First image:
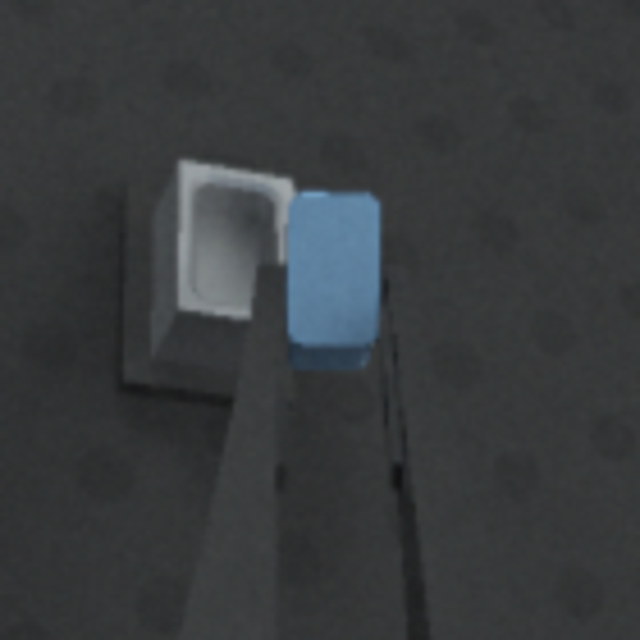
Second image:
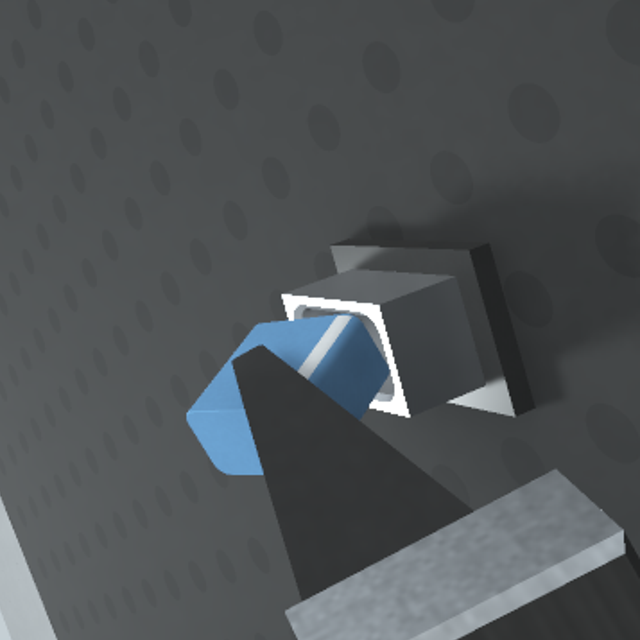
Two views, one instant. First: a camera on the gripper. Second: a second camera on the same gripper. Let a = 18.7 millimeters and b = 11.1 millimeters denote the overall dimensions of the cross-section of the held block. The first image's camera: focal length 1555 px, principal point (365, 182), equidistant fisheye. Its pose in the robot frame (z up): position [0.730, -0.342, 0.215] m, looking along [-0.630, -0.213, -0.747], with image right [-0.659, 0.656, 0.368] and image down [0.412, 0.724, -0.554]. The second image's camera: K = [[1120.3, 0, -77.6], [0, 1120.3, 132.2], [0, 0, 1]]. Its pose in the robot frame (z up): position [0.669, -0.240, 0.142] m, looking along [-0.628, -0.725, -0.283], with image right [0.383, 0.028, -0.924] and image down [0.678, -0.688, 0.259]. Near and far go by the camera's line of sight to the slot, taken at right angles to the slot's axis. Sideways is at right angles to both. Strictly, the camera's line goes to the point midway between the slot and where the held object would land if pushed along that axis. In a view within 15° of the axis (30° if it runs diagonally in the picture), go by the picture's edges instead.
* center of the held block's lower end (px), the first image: (326, 300)
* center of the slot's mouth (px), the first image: (238, 241)
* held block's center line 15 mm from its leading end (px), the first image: (331, 278)
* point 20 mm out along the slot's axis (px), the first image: (283, 164)
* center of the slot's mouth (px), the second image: (341, 351)
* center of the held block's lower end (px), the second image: (319, 349)
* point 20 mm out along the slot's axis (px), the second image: (238, 391)
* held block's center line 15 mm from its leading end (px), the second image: (272, 416)
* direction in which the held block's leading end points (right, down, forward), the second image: [0.64, -0.50, 0.58]
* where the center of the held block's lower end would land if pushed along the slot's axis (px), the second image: (401, 318)
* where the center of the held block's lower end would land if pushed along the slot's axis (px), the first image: (289, 352)
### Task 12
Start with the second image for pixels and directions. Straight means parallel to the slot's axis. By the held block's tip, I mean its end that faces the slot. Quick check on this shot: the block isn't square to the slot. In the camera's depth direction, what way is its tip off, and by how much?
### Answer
Away from the camera, 15°
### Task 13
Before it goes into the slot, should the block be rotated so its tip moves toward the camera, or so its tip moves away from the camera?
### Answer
It should be rotated so its tip moves toward the camera.
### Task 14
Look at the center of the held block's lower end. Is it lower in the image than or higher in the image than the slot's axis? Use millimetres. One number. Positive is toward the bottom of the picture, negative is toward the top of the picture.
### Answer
-1
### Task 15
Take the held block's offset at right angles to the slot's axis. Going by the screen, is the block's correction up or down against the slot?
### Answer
The correction is down on the screen.
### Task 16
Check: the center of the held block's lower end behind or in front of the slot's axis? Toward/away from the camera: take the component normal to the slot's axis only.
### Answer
in front
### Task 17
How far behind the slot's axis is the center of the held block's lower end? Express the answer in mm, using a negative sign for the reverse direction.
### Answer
-19
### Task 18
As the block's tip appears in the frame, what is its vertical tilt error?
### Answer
Tip tilted up
